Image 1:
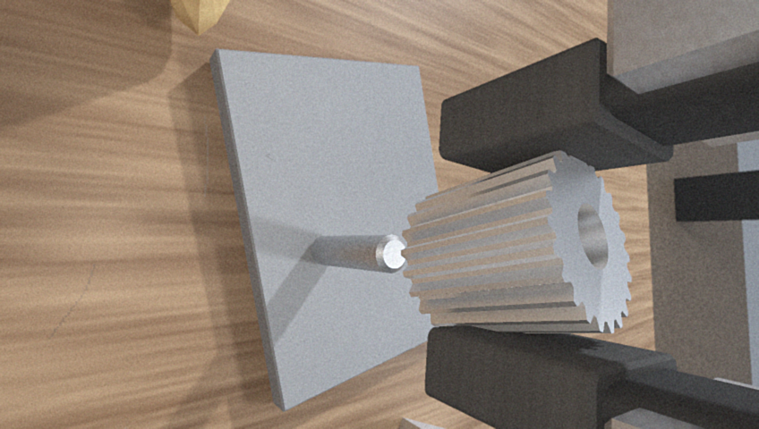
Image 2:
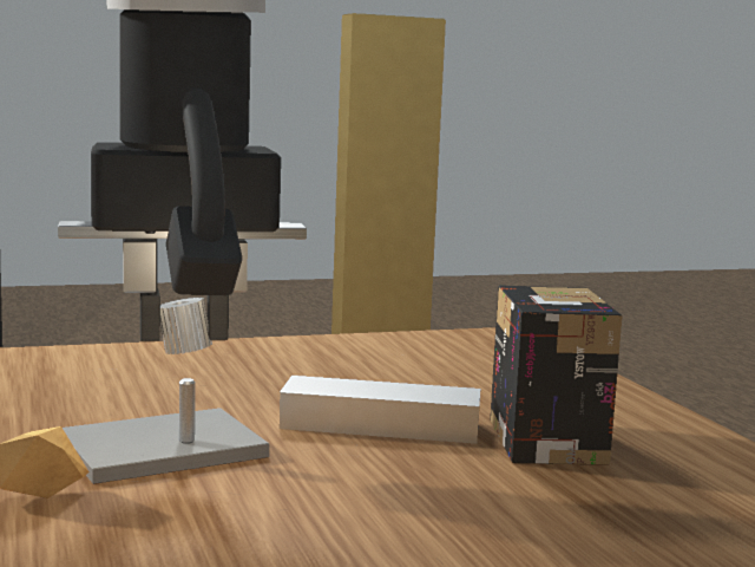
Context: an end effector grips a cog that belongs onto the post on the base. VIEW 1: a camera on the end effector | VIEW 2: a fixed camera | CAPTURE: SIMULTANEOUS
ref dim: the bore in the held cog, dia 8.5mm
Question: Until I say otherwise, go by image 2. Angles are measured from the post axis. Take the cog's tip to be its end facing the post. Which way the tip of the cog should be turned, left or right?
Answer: It should be turned to the left.

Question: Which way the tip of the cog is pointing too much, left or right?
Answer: It points too much to the right.

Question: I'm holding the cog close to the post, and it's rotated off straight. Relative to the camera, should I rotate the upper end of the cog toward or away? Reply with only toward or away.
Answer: toward

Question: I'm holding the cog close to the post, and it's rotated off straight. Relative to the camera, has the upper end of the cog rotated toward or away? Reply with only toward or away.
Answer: away
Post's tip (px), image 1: (394, 254)
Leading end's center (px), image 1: (451, 260)
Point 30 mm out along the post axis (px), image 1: (523, 261)
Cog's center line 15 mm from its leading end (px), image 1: (533, 246)
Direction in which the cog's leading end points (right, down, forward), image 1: [-0.65, 0.22, 0.72]
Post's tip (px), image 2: (187, 380)
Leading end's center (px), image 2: (188, 348)
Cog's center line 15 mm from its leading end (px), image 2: (183, 318)
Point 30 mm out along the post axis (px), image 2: (187, 321)
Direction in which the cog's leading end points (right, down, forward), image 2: [0.16, 0.98, 0.15]
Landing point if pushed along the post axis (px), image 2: (188, 380)
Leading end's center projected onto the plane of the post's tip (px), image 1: (392, 257)

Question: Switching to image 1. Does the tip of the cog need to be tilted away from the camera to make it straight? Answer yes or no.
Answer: yes

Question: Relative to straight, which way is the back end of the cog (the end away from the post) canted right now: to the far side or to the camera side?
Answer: Far side
